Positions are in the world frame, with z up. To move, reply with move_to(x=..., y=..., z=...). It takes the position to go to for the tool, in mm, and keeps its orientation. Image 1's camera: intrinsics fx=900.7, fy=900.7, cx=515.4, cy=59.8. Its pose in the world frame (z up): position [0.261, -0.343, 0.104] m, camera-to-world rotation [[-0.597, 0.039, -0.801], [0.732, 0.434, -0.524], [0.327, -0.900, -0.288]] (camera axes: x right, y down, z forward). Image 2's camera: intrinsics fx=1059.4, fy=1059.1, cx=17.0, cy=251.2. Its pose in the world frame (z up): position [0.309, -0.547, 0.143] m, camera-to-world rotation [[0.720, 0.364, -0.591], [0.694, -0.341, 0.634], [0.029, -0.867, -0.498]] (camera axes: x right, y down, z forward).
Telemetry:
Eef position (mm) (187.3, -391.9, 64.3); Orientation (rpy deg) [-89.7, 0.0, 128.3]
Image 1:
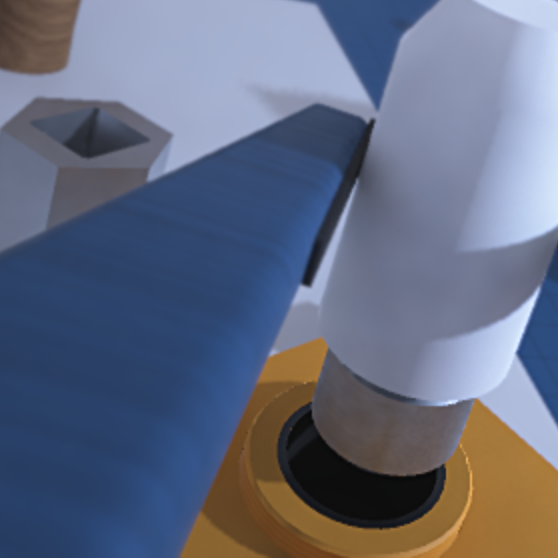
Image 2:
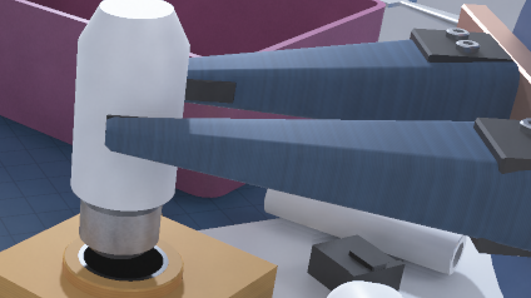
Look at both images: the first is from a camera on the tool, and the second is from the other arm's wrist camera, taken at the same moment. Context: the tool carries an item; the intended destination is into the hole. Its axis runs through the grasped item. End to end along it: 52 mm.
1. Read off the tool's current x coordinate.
187.3 mm
